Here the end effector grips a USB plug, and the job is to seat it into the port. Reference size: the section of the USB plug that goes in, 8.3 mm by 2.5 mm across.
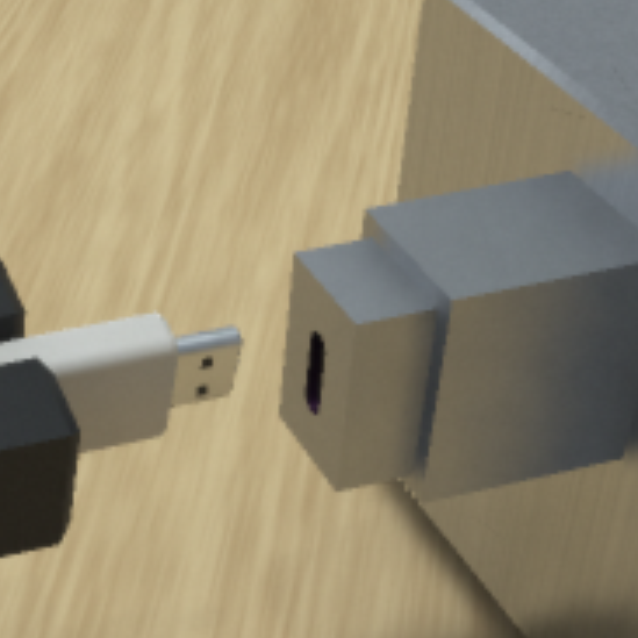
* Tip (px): x=232, y=360
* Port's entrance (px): x=315, y=373
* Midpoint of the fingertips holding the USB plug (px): x=36, y=389
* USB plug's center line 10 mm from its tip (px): x=131, y=381
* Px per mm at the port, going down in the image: 10.7
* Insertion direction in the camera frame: [0.96, -0.20, 0.21]
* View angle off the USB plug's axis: 69 degrees
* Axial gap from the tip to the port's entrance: 8 mm
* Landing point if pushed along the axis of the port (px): x=309, y=344
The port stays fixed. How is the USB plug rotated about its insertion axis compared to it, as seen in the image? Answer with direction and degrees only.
clockwise 12 degrees
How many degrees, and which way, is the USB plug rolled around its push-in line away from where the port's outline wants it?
12° clockwise.
